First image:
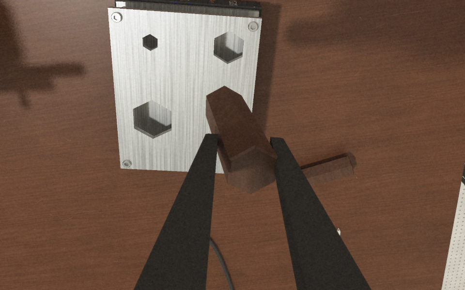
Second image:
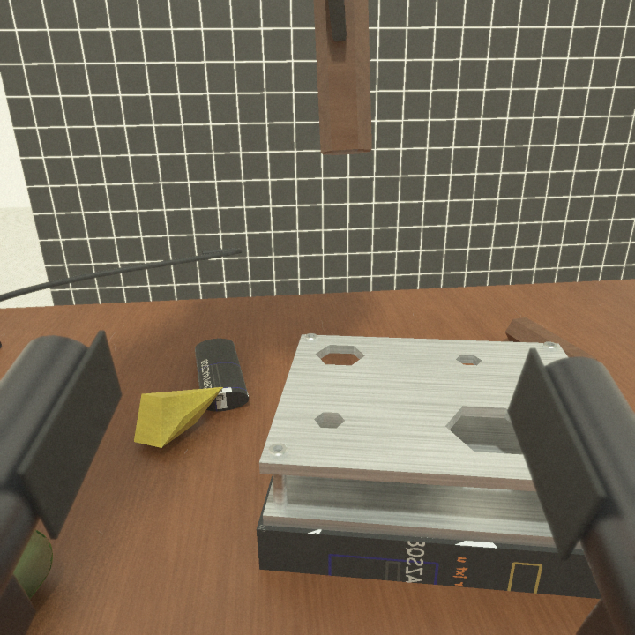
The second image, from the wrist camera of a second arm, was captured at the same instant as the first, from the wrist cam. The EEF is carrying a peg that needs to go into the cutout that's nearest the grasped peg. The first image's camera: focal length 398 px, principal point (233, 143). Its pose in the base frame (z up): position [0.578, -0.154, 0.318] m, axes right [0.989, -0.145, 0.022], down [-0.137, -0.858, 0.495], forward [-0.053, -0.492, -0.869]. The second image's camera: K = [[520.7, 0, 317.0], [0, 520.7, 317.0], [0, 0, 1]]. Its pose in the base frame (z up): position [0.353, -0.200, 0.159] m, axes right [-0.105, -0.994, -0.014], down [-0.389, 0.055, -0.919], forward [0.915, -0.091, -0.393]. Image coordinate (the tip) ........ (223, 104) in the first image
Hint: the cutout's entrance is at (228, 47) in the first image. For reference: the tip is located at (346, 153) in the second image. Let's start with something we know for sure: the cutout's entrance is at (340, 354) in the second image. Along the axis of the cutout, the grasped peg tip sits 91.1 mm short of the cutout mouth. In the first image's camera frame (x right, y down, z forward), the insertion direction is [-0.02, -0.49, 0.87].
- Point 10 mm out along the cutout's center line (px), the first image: (228, 51)
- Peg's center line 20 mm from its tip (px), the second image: (344, 99)
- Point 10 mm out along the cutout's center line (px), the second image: (340, 335)
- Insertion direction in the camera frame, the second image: [0.01, 0.92, 0.39]
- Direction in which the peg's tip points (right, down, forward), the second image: [0.05, 0.97, 0.24]
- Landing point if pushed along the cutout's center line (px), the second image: (344, 358)
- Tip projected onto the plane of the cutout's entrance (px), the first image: (223, 50)
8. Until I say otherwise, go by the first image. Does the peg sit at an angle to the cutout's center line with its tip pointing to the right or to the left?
Left
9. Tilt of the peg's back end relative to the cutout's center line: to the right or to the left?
Right
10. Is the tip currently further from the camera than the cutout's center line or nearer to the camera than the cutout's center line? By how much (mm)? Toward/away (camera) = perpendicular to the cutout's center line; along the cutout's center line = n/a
Further, 2 mm
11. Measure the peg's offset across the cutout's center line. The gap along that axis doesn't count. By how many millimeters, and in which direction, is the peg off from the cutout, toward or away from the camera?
2 mm away from the camera
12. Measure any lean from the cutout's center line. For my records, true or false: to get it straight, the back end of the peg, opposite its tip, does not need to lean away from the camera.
False
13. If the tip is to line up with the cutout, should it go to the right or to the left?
Right
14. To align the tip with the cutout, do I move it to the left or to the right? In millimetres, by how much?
Right, 4 mm
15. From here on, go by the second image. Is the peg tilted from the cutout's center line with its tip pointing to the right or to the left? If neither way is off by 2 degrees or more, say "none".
Right
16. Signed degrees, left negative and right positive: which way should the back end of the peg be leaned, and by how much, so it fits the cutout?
+2.5°
